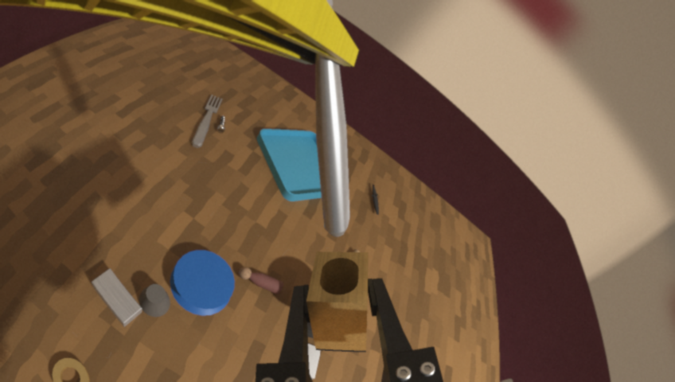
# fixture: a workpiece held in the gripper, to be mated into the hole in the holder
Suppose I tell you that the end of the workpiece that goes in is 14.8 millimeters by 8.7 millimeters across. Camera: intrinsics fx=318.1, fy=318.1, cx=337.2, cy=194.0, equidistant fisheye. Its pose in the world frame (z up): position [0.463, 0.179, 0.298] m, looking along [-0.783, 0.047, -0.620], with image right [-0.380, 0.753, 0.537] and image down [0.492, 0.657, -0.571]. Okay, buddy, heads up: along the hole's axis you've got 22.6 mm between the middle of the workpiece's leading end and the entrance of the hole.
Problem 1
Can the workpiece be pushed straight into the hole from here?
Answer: No. Turn the workpiece 4° counterclockwise, as seen from its back end. Then guide it straight in.
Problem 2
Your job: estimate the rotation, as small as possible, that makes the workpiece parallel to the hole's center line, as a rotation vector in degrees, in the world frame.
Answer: [0, 0, 0]
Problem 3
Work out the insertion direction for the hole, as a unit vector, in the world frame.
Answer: [0.00, 0.62, -0.78]
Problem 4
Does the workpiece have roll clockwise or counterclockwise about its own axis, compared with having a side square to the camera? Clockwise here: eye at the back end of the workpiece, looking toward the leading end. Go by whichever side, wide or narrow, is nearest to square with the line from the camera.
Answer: Clockwise
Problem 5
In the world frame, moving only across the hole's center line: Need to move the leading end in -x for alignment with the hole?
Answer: No
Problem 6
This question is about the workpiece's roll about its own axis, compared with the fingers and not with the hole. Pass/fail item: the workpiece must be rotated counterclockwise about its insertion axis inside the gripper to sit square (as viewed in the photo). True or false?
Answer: False
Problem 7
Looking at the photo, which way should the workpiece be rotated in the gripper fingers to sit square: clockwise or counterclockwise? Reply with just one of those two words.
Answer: clockwise
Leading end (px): (337, 229)
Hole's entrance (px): (339, 275)
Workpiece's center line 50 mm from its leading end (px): (329, 98)
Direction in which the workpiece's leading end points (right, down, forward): [0.05, 0.85, 0.52]
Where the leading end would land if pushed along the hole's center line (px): (340, 271)
